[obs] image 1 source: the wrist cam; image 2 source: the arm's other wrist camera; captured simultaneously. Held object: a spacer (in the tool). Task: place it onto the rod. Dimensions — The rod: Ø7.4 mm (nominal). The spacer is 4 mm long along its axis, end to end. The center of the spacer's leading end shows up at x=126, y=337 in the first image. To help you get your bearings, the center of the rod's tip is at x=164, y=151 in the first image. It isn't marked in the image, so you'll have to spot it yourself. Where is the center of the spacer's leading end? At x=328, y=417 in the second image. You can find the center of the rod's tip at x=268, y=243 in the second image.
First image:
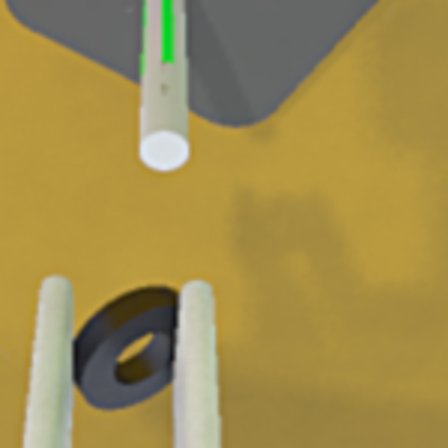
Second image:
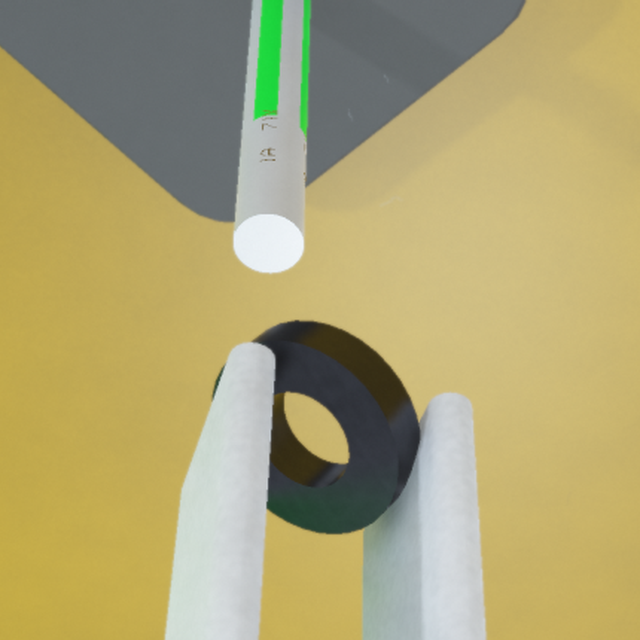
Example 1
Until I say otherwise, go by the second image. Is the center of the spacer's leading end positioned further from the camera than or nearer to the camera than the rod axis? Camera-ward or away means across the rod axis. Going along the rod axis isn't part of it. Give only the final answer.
Nearer
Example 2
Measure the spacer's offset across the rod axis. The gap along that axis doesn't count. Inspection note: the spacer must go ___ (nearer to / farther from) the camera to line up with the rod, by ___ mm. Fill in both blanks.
Farther from, 5.0 mm
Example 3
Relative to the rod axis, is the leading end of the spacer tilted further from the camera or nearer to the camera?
Further
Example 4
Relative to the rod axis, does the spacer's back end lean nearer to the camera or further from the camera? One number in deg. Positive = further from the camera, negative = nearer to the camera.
-9.5
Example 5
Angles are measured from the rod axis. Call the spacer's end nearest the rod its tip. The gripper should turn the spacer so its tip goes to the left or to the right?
So the tip goes to the left.
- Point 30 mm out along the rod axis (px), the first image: x=164, y=293
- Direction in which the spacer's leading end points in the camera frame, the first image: [-0.52, -0.70, 0.48]
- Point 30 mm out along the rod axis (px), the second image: x=257, y=439
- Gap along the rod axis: 32.2 mm
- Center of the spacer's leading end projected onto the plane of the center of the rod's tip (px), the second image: x=330, y=205
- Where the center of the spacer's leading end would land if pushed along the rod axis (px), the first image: x=131, y=182
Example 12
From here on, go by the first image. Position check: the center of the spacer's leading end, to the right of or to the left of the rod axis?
Left
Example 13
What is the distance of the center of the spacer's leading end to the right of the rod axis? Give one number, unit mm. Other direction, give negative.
-4.9
